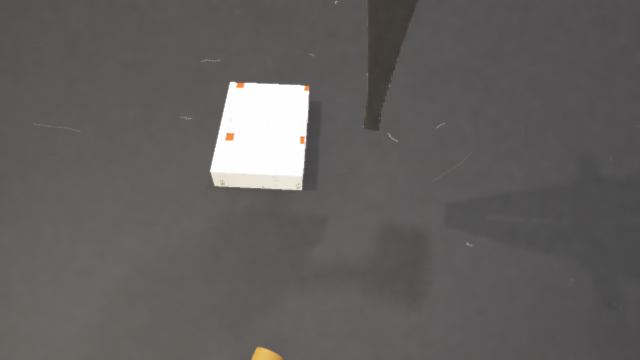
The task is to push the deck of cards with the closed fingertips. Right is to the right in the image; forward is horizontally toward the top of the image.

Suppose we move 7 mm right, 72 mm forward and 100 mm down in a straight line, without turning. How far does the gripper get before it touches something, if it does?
About 116 mm
